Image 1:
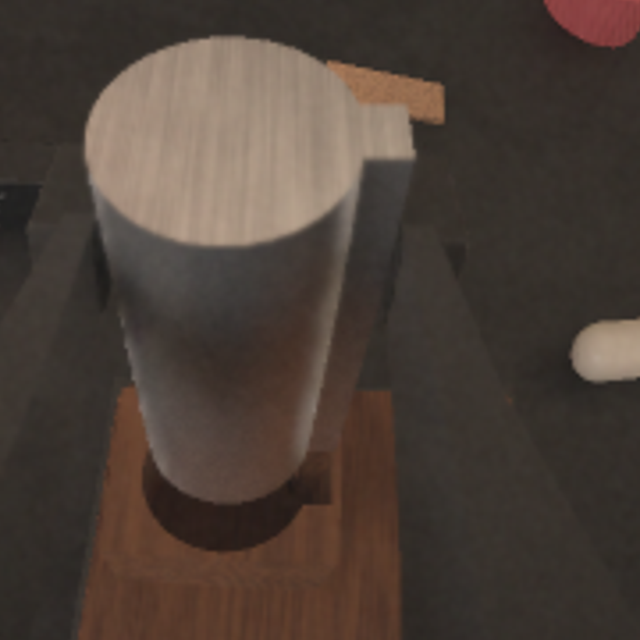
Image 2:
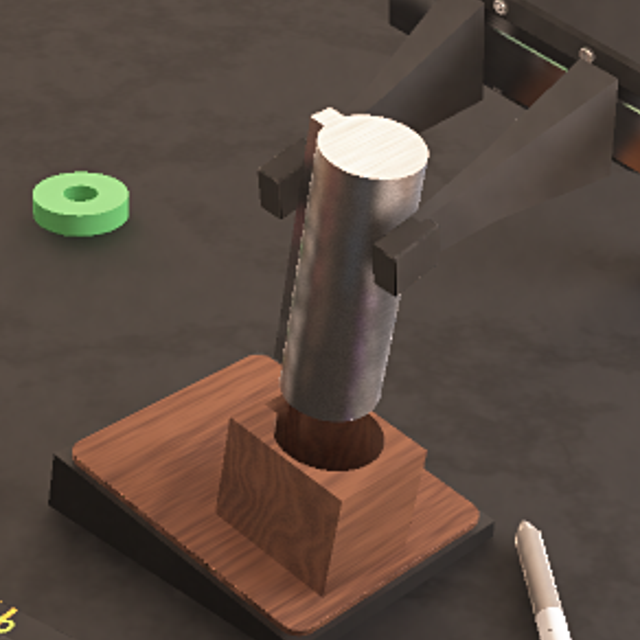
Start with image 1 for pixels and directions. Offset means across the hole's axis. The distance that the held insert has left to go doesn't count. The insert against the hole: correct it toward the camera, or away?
toward the camera
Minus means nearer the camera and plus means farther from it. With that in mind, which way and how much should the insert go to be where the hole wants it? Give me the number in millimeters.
-4 mm
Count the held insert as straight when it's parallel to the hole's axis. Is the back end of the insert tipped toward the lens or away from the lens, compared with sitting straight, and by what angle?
Away from the lens, 2°
